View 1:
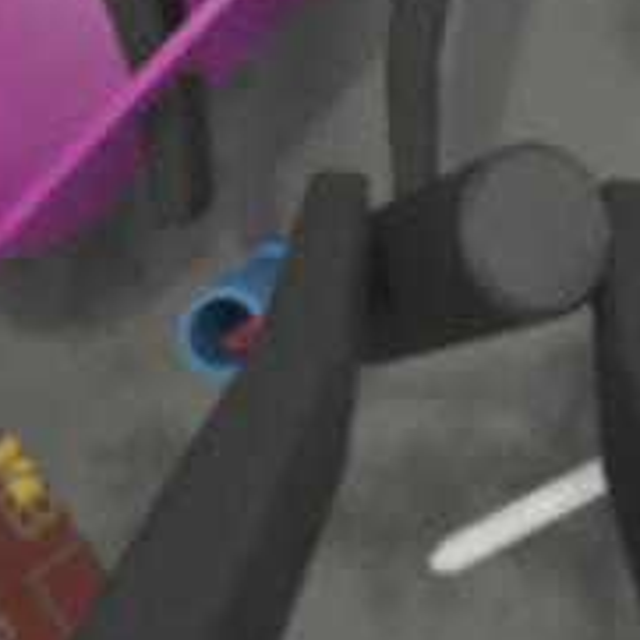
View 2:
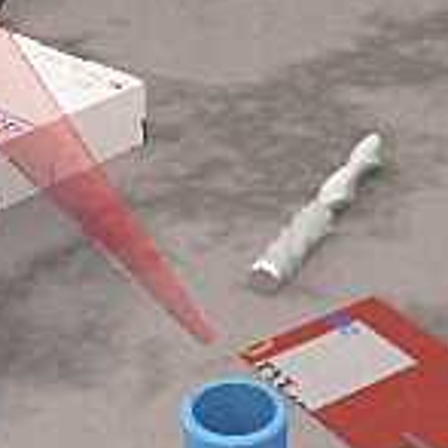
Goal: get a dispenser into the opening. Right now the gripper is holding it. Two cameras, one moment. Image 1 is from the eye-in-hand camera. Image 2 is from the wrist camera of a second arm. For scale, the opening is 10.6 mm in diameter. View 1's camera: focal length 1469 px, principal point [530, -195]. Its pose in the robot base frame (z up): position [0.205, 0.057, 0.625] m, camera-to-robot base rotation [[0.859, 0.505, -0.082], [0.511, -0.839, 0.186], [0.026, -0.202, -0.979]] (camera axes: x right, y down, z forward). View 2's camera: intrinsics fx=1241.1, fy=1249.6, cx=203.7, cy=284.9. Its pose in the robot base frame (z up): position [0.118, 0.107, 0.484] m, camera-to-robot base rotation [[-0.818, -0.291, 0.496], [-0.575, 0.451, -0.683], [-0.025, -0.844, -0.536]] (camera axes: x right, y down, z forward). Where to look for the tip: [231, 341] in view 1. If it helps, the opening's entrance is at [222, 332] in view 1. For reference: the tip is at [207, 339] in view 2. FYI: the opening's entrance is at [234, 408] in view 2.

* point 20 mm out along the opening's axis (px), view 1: [196, 353]
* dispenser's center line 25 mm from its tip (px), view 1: [291, 319]
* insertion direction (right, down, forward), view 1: [-0.03, 0.20, 0.98]
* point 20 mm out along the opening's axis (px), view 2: [232, 270]
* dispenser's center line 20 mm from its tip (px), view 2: [117, 232]
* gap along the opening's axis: 10.5 mm
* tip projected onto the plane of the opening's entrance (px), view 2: [209, 409]
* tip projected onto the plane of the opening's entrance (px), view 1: [243, 330]

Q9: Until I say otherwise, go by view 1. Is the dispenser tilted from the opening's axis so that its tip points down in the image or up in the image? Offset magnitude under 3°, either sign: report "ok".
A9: down

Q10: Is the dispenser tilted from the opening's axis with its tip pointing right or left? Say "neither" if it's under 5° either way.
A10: left

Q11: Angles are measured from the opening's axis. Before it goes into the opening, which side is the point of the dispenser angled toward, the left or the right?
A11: It's angled toward the left.

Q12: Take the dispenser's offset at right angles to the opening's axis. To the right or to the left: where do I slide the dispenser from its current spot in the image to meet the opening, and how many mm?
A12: To the left, 3.1 mm
